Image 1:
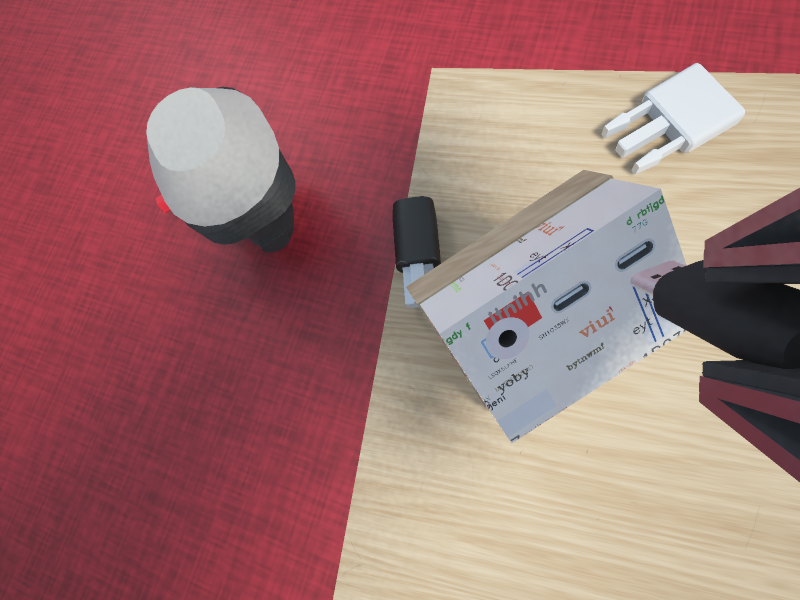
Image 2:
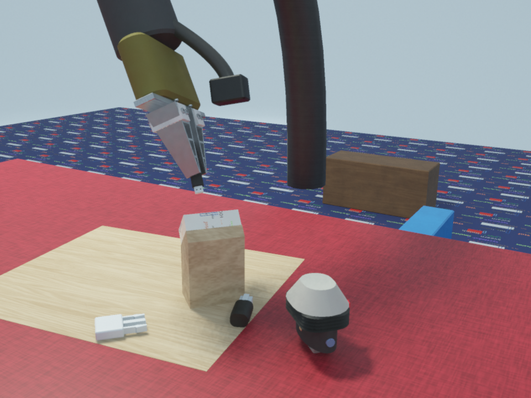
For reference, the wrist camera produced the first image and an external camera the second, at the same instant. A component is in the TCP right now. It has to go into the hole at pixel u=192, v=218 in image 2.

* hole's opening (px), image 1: (635, 255)
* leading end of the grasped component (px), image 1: (652, 273)
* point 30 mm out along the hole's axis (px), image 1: (762, 308)
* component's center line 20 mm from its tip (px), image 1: (762, 322)
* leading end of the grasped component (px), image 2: (199, 193)
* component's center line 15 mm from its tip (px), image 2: (196, 179)
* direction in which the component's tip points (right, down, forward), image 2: [0.22, 0.89, -0.39]
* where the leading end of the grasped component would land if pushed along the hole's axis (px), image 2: (203, 212)
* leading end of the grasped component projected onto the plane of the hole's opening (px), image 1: (581, 241)
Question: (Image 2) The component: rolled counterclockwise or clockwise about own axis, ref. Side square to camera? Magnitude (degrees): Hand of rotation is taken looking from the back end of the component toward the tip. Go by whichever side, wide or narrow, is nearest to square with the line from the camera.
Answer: Hard to tell from this view: probably between 20 degrees clockwise and 33 degrees counterclockwise. A closer look or another angle would help.
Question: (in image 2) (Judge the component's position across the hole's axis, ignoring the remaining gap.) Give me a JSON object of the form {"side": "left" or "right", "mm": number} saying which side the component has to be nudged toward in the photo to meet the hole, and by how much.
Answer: {"side": "left", "mm": 11.3}
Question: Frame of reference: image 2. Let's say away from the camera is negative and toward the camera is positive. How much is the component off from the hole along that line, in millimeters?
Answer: +7.6 mm
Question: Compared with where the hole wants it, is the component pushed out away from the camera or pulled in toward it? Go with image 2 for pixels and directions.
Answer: Pulled in
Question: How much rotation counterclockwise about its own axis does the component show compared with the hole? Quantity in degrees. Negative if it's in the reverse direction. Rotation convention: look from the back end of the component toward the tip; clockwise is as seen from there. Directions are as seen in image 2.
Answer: -15
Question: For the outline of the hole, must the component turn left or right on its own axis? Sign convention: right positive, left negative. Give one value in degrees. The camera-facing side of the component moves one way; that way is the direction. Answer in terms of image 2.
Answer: 15
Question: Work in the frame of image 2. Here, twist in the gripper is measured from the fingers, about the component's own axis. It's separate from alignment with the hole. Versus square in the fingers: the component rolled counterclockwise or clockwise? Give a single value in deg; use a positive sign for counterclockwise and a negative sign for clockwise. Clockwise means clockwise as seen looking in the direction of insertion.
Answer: 22
